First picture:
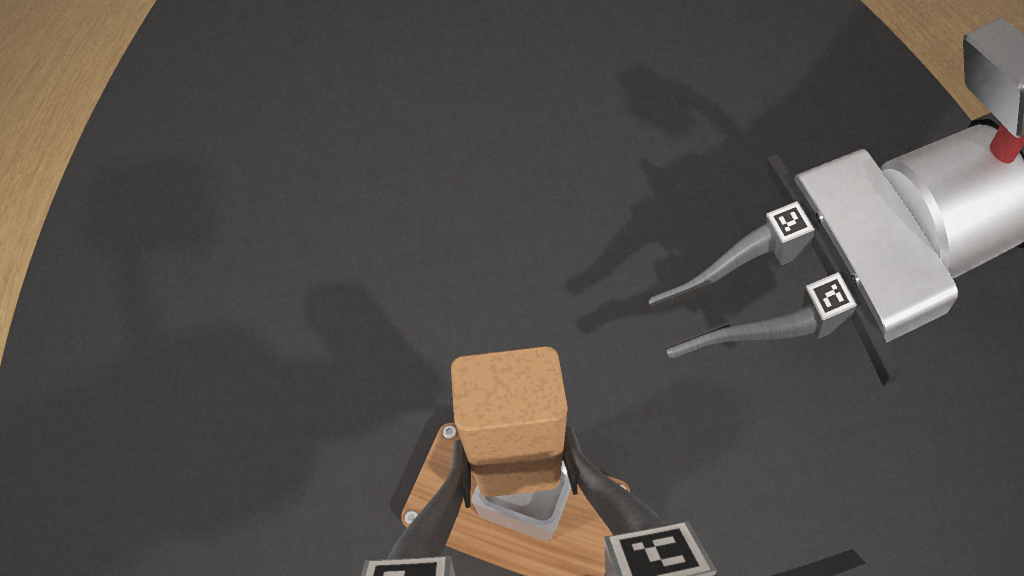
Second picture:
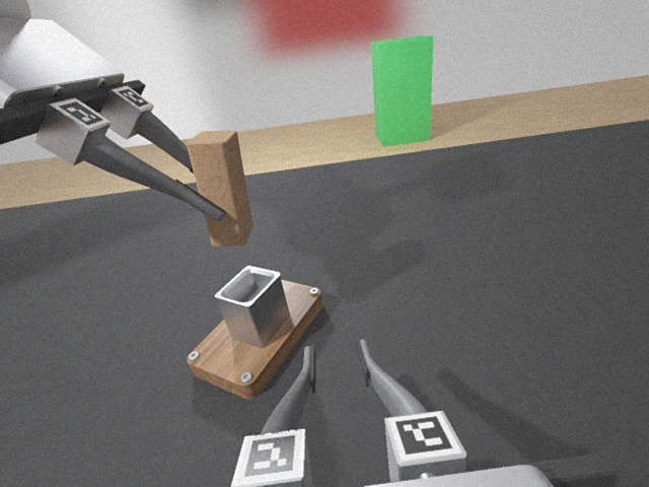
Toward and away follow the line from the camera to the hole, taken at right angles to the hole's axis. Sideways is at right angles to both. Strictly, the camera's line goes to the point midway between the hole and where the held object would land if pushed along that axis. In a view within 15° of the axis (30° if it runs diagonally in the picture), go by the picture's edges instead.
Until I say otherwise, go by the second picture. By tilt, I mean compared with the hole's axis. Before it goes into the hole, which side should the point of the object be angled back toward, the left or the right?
It should be angled back toward the right.
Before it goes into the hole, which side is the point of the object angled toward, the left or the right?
It's angled toward the left.
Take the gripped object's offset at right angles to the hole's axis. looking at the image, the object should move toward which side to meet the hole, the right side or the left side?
the left side
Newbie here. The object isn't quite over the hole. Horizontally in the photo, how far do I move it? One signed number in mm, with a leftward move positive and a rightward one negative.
+0.6 mm
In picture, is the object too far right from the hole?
Yes
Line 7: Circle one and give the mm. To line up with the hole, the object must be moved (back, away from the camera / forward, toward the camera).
Forward, toward the camera, 2.7 mm
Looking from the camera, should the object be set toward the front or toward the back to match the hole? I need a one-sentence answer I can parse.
It should be set toward the front.
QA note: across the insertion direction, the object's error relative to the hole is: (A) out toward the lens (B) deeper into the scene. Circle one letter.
B
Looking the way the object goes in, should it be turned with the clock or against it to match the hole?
With it
